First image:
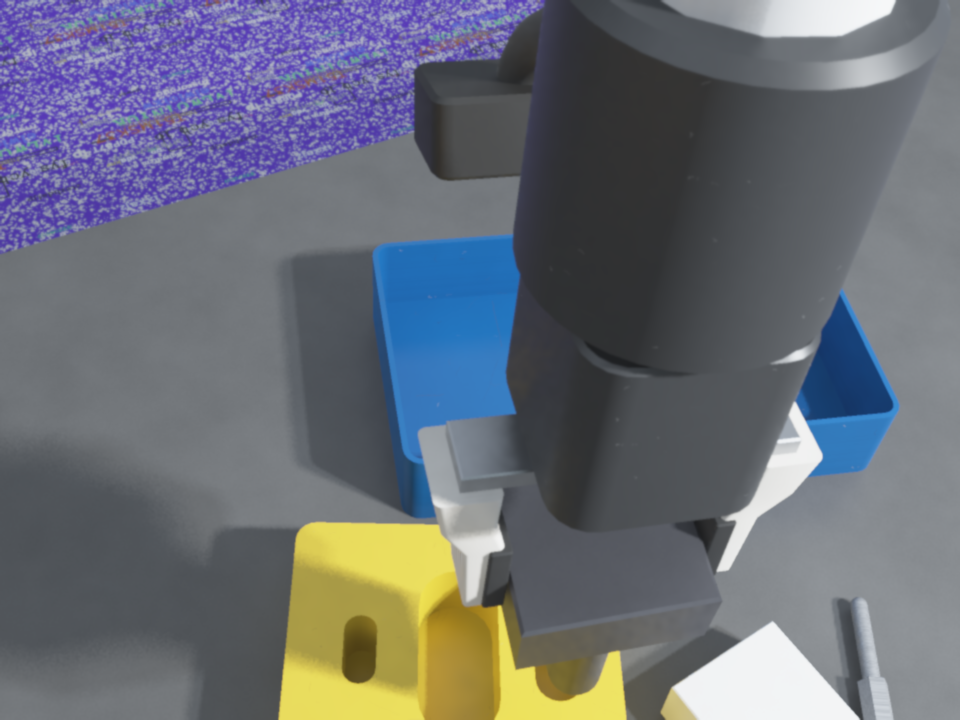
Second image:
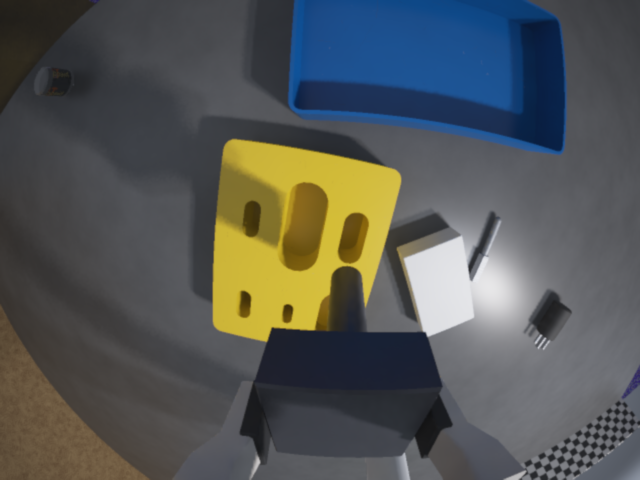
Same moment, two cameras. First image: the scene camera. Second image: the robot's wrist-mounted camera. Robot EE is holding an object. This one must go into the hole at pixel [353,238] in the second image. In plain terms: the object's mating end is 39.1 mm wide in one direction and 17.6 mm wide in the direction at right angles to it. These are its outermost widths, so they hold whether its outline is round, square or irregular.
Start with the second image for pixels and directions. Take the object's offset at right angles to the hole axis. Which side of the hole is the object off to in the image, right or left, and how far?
Left, 10.6 mm
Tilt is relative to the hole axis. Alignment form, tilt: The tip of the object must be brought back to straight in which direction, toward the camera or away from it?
The tip must be brought back 5° away from the camera.
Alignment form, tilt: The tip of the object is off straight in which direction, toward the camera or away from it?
The tip is off straight by 5° toward the camera.
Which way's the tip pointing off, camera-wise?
Toward the camera.
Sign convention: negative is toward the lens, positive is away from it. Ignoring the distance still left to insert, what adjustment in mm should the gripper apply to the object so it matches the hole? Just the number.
-15.7
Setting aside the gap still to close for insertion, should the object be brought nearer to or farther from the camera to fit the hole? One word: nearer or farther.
nearer
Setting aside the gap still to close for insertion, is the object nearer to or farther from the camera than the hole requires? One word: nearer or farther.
farther
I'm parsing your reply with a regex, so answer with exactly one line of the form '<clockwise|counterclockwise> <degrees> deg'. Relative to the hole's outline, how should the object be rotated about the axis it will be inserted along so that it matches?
clockwise 11 deg
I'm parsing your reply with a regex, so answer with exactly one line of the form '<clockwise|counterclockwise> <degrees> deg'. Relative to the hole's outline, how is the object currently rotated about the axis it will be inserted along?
counterclockwise 11 deg
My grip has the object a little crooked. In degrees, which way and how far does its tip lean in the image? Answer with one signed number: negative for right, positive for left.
-4°
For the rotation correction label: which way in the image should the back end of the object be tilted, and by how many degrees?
Right, 4°
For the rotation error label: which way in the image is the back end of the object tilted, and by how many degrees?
Left, 4°
